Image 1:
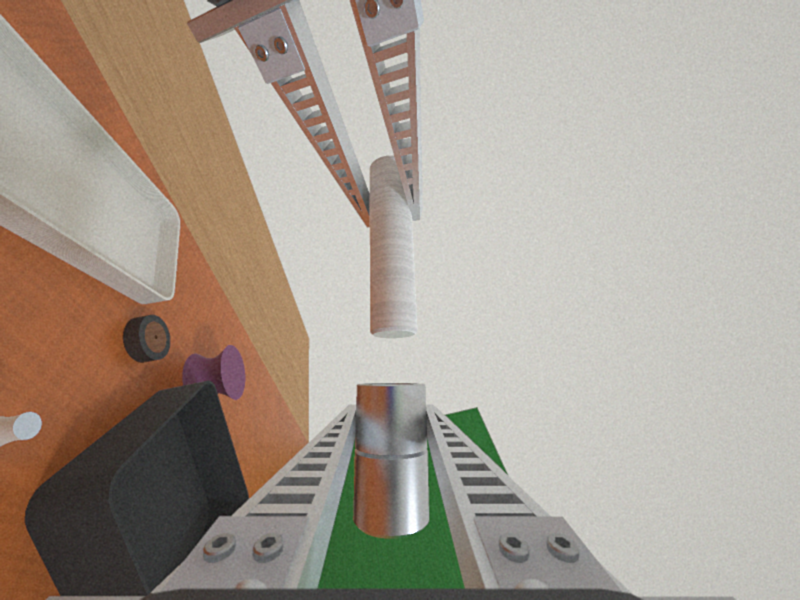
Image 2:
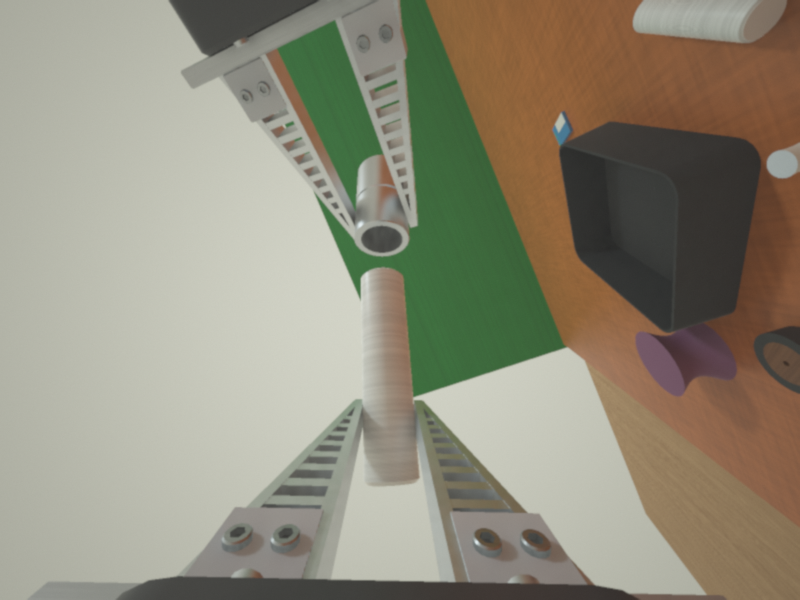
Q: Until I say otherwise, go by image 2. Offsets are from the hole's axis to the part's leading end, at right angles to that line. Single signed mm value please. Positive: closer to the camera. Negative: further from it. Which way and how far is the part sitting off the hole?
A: -4
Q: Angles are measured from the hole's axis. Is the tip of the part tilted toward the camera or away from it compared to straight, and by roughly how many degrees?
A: Toward the camera, 3°
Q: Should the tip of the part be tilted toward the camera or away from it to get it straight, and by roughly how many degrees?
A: Away from the camera, 3°
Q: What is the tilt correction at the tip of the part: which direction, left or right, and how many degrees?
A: Right, 3°
